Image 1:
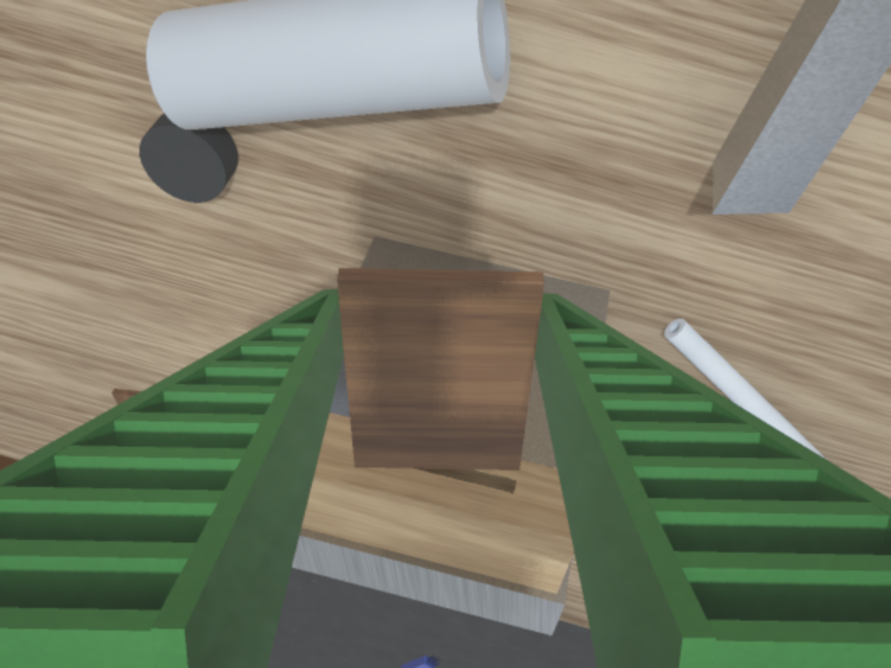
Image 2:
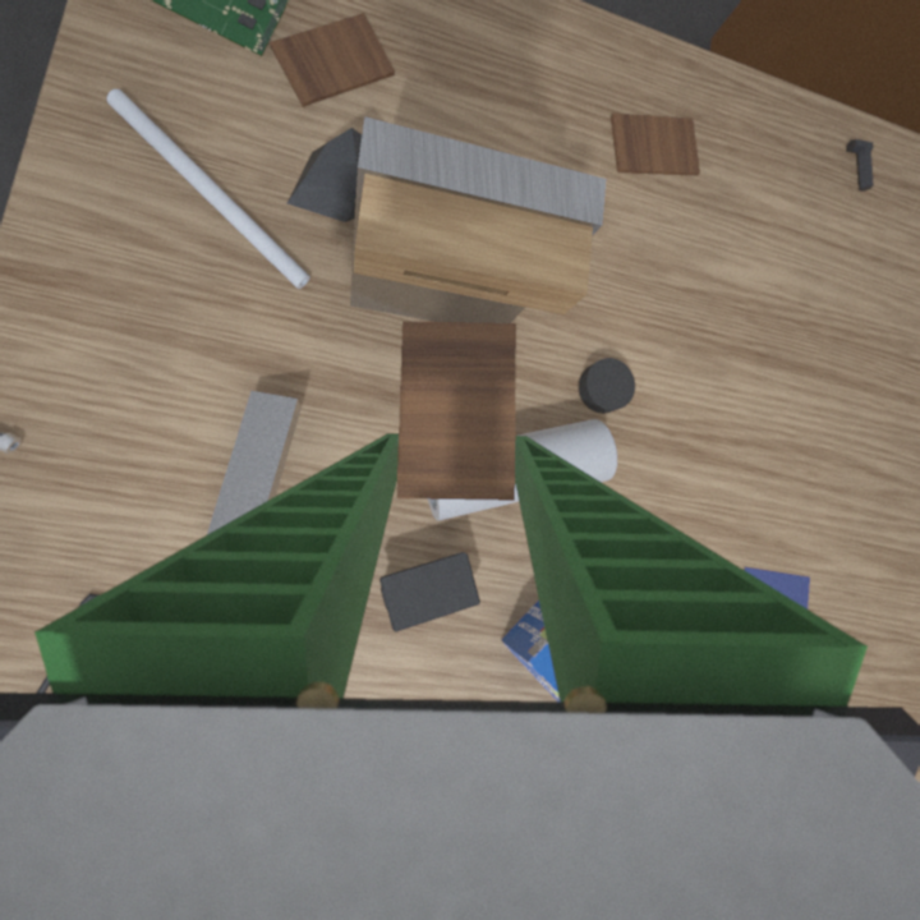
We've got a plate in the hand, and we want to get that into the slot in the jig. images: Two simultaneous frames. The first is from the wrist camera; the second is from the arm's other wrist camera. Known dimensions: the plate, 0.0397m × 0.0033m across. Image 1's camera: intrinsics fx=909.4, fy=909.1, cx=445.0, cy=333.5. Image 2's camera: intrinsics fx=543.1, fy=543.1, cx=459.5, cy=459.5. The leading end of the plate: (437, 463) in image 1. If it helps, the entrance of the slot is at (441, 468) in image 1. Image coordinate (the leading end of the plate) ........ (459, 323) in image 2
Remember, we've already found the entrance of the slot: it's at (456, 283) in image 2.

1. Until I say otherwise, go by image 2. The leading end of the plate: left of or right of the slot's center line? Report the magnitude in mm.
2.5 mm right

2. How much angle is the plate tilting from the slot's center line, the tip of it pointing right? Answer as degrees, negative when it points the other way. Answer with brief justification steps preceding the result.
Tip at (459, 323)
50 mm back along its center line: (456, 465)
If it were straight, that would be at (443, 464)
The difference has a component of 13.1 px right
At about 2.93 px/mm, that's 13.1 / 2.93 = 4.5 mm
Its tail end leans asin(4.5 / 50) = 5° that way, so its tip points left
Answer: -5

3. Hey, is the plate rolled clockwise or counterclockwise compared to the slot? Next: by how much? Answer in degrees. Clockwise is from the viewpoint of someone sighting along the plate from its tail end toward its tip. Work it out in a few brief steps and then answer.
Across its tip, its midline runs from (402, 322) to (515, 324)
Matched to the slot, that would run from (402, 318) to (513, 329)
So it's rolled about 12° counterclockwise
Answer: 12 deg counterclockwise

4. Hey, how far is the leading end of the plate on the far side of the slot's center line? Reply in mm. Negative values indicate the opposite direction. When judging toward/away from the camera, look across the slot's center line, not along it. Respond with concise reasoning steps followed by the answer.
Image 2: tip at (459, 323), slot at (456, 283)
Image 1: tip at (437, 463), slot at (441, 468)
Let g be the gap along the axis, d the offset away from image 2's camera, and s the offset to the right in image 2
s ≈ 2.5 mm
In image 2 it looks 13.3 mm out along the axis: 0.91 g + 0.41 d = 13.3
In image 1 it looks 0.9 mm out along the axis: 0.59 g + 0.81 d - 0.07 s = 0.9
Solving: g = 20.9 mm, d = -13.9 mm
Answer: -13.9

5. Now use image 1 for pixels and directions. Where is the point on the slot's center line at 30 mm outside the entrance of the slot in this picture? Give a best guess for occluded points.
(454, 396)

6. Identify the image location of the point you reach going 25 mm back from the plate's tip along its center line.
(438, 397)

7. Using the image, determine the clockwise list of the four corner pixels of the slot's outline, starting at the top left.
(370, 443), (516, 480), (514, 493), (366, 456)

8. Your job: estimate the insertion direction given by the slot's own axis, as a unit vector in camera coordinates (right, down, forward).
[-0.11, 0.69, 0.72]

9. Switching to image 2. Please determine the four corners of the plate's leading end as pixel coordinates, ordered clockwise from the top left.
(402, 320), (516, 323), (515, 326), (403, 324)

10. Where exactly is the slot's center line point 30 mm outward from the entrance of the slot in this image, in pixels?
(448, 359)

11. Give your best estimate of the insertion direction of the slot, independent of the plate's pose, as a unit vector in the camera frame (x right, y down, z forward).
[0.11, -0.99, 0.11]

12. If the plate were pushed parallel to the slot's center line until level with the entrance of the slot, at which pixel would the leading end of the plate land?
(465, 267)

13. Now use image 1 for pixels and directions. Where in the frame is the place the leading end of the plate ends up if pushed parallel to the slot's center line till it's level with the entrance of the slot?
(429, 510)
